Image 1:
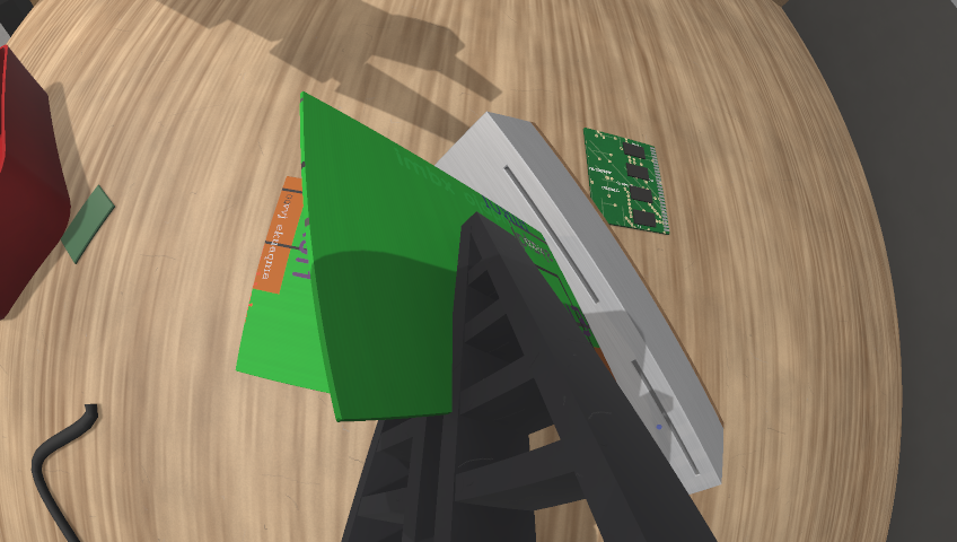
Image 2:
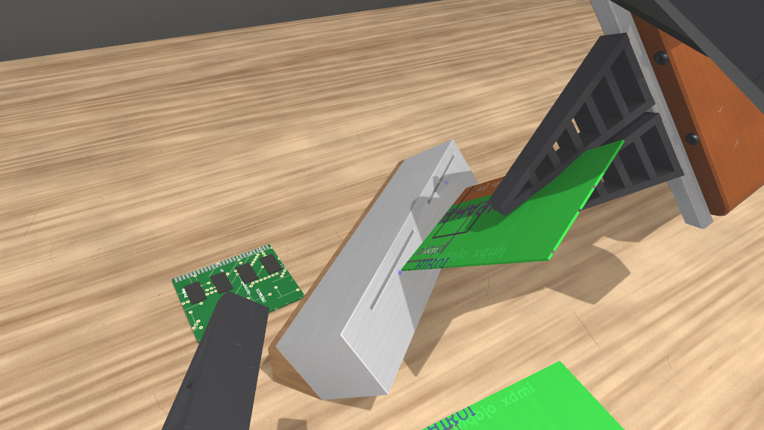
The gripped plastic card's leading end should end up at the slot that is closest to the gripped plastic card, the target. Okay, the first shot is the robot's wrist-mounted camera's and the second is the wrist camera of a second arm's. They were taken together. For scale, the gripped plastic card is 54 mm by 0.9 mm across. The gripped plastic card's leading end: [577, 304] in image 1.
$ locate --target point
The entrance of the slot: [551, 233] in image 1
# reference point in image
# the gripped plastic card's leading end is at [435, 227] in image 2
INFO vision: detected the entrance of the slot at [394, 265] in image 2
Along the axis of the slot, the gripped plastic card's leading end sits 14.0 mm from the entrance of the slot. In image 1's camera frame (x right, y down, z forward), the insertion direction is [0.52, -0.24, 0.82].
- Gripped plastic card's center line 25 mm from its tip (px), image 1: [538, 289]
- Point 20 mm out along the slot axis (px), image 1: [526, 244]
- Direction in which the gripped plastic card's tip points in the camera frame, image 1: [0.59, 0.22, 0.78]
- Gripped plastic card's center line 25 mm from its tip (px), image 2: [468, 220]
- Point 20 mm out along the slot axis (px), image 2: [432, 255]
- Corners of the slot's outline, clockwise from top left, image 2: [412, 229], [414, 232], [373, 309], [371, 306]
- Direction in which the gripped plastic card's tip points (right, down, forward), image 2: [-0.45, 0.14, 0.88]
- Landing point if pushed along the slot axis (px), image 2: [411, 235]
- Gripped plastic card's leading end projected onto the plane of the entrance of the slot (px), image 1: [590, 291]
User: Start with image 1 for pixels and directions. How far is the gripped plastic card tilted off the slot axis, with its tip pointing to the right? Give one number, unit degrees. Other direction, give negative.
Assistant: 8
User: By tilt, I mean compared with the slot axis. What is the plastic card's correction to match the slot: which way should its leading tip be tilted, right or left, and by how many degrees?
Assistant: Left, 8 degrees
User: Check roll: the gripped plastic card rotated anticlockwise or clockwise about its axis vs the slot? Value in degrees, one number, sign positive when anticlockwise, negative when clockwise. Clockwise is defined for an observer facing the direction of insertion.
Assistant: 3
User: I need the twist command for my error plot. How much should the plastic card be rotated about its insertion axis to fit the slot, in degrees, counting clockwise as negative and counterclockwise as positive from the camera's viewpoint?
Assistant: -3°
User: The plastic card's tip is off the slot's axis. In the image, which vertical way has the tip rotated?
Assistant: Down
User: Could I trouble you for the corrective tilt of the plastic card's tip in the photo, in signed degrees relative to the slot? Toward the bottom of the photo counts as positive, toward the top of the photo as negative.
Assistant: -25°
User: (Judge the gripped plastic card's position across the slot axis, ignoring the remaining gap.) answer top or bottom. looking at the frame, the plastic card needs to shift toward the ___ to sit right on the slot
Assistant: top
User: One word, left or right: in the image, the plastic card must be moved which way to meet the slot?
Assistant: left
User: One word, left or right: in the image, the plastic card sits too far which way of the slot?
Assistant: right
